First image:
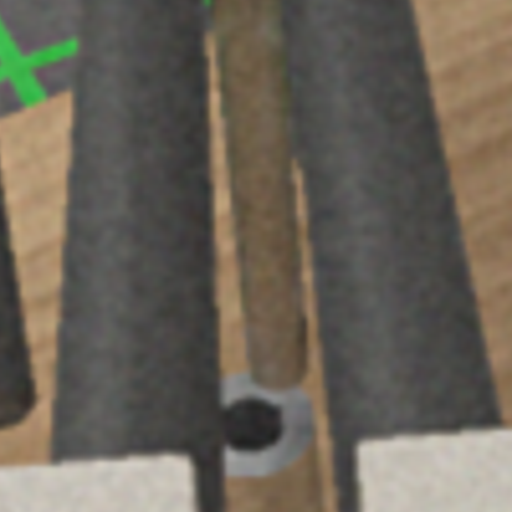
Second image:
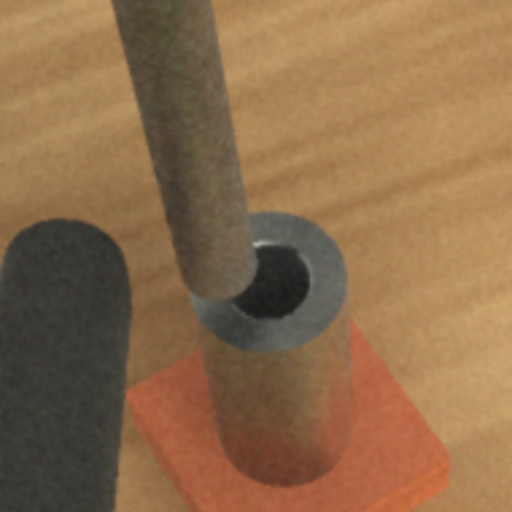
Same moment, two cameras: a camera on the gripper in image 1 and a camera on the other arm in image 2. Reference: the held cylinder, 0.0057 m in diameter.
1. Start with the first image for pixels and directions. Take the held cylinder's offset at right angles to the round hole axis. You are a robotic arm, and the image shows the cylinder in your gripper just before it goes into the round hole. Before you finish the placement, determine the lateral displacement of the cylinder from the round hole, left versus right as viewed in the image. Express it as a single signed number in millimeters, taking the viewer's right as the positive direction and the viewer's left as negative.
+3 mm
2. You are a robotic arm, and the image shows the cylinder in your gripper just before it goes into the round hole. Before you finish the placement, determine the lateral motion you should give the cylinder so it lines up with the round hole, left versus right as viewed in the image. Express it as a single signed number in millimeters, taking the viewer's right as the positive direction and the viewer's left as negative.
-3 mm
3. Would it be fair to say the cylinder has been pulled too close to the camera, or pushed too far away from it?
pushed
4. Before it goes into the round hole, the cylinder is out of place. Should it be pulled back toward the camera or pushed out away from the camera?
Pulled back
